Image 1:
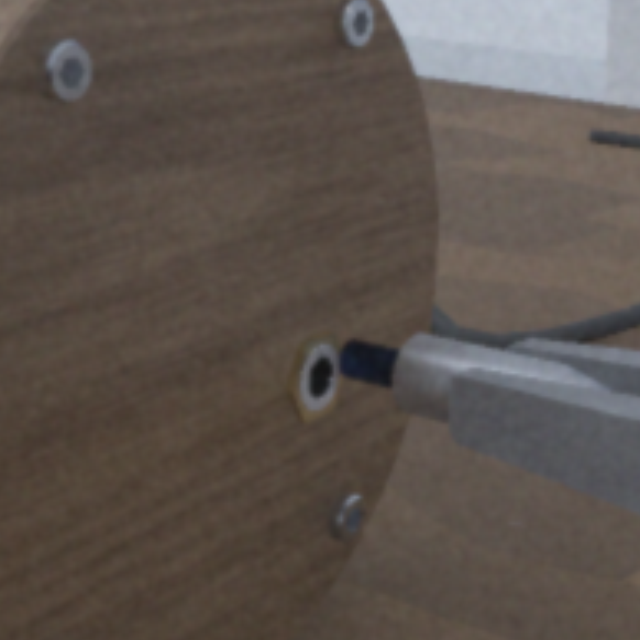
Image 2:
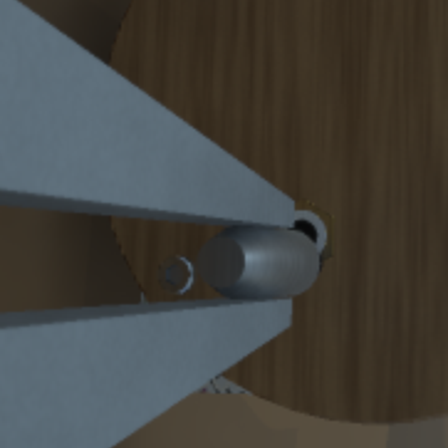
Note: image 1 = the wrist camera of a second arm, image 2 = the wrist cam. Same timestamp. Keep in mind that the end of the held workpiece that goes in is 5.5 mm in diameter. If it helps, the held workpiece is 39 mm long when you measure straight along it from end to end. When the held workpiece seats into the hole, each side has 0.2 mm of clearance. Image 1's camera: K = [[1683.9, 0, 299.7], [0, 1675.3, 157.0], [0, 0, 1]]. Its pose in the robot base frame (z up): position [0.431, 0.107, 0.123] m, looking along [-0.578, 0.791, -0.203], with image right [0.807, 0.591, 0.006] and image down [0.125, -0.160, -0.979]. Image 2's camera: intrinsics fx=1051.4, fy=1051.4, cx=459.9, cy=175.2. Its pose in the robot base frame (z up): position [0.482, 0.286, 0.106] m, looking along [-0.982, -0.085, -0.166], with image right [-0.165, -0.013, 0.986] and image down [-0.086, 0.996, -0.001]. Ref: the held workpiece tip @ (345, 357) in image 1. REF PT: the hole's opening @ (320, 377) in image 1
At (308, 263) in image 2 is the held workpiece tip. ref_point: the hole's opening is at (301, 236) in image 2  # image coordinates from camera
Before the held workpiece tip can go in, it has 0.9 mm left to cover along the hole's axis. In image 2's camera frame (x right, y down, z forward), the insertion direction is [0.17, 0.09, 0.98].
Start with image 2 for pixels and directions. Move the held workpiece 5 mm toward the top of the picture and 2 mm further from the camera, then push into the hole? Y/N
Yes. It's already straight, so go ahead.
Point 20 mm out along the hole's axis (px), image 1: (449, 409)
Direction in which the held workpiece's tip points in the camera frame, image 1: [-0.81, -0.13, 0.58]
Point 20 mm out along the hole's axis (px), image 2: (260, 232)
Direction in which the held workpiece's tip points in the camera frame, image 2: [0.17, 0.09, 0.98]
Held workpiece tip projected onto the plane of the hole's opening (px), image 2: (310, 263)
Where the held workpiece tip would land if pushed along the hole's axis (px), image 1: (340, 356)
